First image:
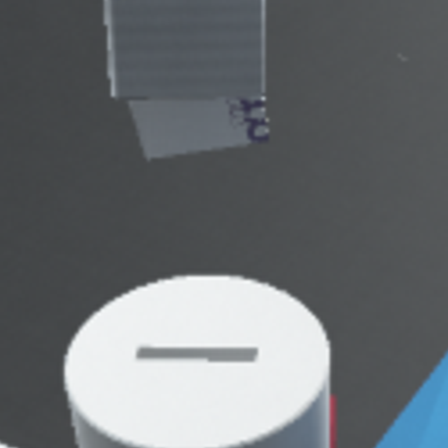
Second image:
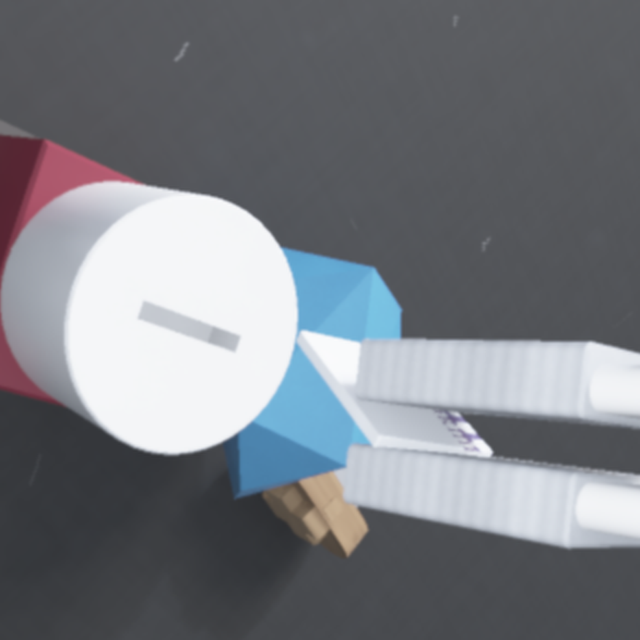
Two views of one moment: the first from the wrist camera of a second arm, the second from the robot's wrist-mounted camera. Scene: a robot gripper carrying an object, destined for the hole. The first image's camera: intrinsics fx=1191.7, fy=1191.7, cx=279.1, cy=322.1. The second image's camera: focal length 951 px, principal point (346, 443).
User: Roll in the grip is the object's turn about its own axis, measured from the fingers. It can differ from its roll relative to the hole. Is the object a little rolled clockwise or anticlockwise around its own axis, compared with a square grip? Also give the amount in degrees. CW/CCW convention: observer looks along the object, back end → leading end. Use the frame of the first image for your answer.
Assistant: clockwise, 2.6 degrees
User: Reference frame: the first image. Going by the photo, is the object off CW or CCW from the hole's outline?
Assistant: It's off 8.6° CCW.
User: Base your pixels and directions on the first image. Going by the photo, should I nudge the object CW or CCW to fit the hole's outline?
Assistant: Nudge it 8.6° CW.
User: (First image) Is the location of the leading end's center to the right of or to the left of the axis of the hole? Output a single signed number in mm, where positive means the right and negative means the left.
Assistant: +6.1
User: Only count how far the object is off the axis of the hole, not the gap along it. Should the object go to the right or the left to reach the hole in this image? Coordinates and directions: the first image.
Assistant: The left
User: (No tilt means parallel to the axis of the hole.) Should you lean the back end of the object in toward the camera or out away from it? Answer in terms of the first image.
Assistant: away
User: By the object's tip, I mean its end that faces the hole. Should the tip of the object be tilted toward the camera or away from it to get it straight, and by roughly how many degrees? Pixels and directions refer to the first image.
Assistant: Toward the camera, 20.6°
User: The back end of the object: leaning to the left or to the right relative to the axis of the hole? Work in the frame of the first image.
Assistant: left
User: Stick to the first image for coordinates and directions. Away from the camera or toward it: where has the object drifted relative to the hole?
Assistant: Away from it
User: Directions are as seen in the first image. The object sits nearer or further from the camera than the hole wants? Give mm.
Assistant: Further, 6.2 mm.
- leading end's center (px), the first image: (207, 146)
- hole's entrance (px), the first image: (196, 354)
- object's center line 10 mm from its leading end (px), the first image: (199, 113)
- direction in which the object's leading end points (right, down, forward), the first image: [0.09, 0.48, 0.87]
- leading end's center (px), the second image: (352, 347)
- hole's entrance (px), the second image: (191, 327)
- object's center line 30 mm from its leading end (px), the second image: (430, 442)
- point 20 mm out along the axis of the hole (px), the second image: (239, 346)
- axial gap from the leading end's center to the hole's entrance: 47.7 mm
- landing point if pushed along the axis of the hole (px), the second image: (220, 303)
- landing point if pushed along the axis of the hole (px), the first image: (222, 332)
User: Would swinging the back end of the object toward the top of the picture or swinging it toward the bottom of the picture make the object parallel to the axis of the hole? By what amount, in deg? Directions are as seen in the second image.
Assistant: up, 21.2 degrees
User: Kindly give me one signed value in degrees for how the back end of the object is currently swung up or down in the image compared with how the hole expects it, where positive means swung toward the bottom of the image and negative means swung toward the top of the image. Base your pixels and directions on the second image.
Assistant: +21.2°
